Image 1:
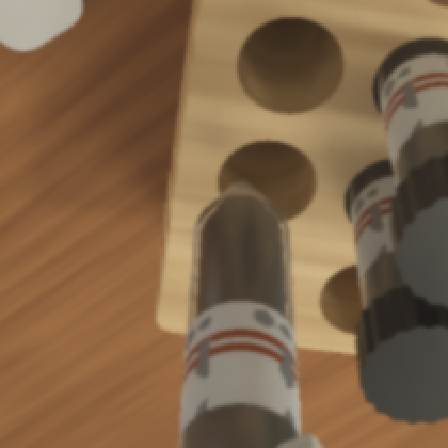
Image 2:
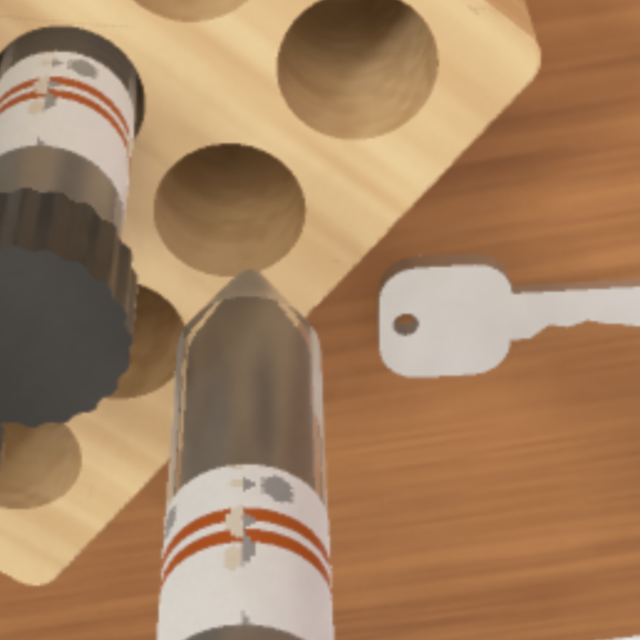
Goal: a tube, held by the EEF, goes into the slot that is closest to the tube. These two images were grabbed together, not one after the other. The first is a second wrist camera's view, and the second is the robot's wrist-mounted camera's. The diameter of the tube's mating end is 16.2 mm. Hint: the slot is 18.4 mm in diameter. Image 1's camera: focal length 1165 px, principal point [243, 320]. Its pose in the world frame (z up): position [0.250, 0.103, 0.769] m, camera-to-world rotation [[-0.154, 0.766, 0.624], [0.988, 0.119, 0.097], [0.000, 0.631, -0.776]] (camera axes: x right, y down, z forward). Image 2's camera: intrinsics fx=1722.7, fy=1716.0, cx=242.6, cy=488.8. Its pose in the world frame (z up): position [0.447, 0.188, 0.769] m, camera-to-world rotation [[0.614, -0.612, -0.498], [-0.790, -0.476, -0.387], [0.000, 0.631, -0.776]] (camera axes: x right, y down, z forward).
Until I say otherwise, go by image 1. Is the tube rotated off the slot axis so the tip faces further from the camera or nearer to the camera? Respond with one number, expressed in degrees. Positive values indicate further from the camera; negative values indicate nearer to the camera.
1
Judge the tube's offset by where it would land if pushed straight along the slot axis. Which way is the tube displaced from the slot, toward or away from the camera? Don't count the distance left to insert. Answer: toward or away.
toward
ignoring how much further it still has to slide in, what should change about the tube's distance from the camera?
make it farther
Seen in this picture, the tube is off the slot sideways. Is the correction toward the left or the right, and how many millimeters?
Toward the right, 5 mm
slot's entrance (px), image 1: [267, 183]
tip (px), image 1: [241, 190]
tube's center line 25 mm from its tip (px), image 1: [241, 272]
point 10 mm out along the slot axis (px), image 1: [268, 214]
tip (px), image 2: [249, 283]
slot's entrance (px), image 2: [229, 211]
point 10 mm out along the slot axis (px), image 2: [229, 255]
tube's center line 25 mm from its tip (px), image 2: [248, 412]
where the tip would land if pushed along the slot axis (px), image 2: [249, 250]
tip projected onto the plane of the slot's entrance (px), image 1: [241, 167]
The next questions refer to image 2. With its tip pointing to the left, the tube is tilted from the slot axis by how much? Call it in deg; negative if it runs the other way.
-1
